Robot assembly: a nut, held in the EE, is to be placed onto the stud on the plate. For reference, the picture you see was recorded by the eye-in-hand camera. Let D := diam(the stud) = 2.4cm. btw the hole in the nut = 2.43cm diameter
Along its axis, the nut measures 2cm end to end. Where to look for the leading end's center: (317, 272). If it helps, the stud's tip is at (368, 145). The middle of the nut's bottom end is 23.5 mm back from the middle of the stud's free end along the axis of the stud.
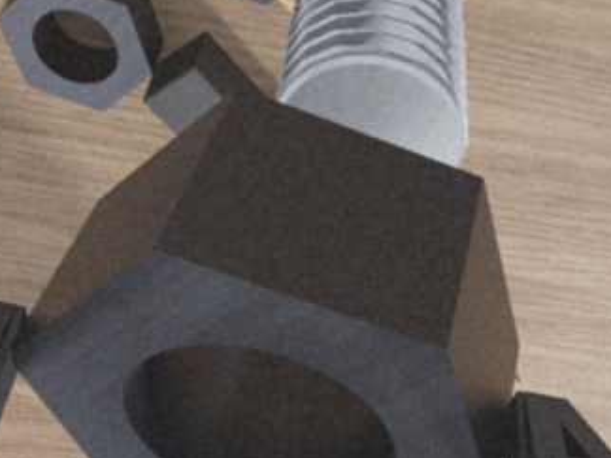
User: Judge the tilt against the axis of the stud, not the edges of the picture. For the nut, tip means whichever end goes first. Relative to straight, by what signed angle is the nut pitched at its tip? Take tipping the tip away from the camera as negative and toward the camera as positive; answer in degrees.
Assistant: +3.5°
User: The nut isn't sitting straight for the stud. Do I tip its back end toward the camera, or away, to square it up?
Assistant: Toward
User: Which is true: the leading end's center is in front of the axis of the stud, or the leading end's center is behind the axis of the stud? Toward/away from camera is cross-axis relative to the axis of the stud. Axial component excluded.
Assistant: In front
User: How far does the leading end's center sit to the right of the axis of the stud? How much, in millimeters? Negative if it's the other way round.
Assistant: -4
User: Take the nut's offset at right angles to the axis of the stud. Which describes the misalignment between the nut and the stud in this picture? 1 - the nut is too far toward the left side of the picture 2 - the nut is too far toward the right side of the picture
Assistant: 1
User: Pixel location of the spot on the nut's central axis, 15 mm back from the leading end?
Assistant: (276, 388)
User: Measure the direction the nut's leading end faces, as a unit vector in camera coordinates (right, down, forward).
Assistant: [0.15, -0.75, 0.64]
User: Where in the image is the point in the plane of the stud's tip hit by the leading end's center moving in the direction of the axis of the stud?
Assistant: (334, 136)
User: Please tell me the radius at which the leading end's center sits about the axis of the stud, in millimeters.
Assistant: 4
